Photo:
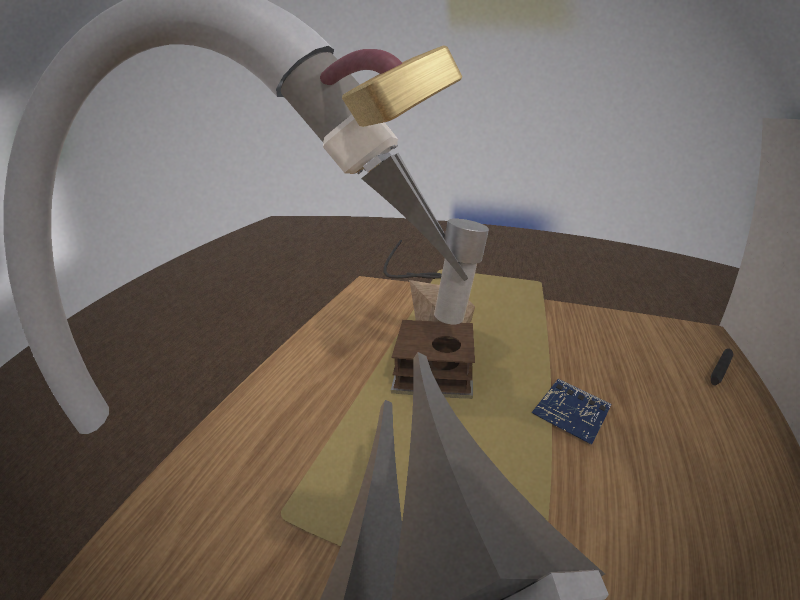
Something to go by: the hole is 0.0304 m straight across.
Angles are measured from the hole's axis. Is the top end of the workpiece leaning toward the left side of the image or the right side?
Right side

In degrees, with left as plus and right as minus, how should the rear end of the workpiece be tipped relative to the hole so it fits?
+9°

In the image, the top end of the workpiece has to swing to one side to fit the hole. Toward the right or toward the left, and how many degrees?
Toward the left, 9°
